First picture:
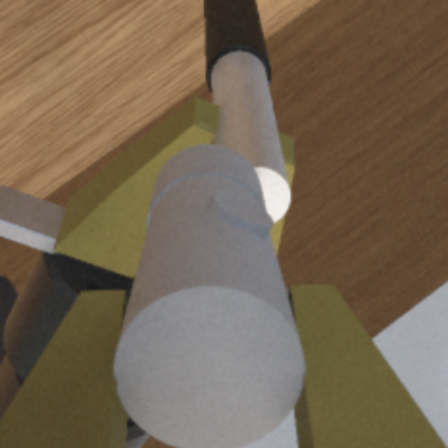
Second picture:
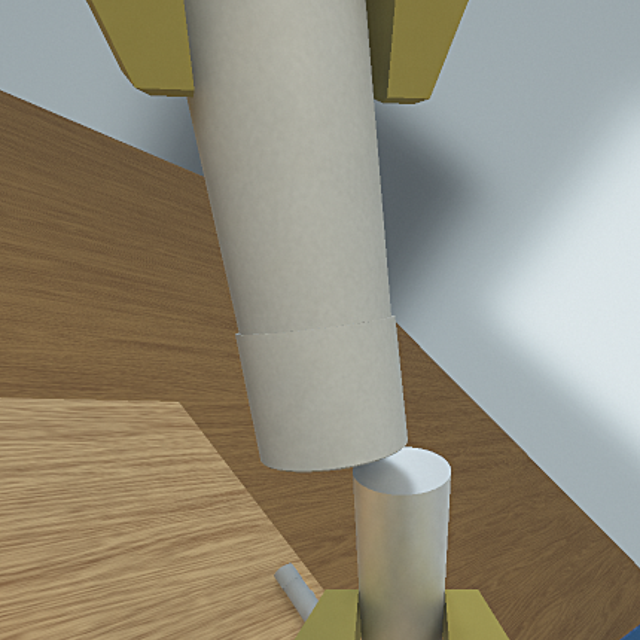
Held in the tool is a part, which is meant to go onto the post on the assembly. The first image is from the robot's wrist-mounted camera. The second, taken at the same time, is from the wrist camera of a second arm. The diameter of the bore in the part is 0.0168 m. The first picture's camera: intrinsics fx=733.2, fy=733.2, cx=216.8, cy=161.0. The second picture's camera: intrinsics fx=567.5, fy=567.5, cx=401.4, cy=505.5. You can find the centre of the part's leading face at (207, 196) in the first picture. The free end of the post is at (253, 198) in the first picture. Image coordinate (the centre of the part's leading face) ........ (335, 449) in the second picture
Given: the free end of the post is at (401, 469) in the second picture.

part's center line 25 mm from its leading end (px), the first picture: (208, 246)
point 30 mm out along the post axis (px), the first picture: (264, 292)
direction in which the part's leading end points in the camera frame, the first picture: [-0.02, -0.30, 0.95]
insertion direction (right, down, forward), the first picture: [-0.02, -0.51, 0.86]
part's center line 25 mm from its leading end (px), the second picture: (308, 273)
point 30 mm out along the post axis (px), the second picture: (401, 266)
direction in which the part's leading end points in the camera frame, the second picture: [0.10, 0.93, 0.36]
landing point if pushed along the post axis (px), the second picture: (336, 472)
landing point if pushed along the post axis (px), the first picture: (207, 185)
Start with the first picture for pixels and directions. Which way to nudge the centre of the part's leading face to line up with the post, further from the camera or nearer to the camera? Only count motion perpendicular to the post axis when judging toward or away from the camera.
further
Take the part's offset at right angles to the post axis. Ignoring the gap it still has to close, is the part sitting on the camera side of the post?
Yes
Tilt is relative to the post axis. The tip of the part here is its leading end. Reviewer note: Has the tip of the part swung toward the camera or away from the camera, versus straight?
The tip has swung 13° away from the camera.
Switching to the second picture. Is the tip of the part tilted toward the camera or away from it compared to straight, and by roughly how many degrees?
Toward the camera, 12°
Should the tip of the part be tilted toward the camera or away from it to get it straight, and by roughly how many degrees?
Away from the camera, 12°
